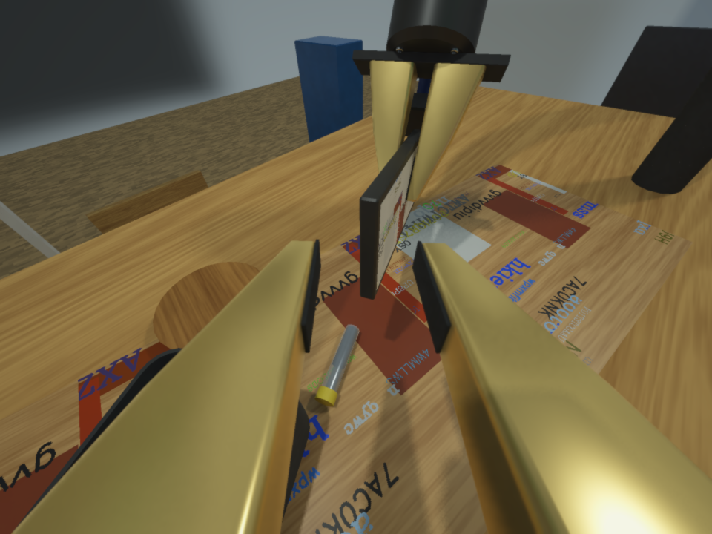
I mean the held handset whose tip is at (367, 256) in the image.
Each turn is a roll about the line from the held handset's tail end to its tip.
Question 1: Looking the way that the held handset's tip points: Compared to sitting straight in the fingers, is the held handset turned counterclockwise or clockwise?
clockwise
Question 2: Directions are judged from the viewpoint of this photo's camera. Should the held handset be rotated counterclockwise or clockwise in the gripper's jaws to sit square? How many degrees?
clockwise, 2 degrees
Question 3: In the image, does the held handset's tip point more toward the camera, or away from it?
toward
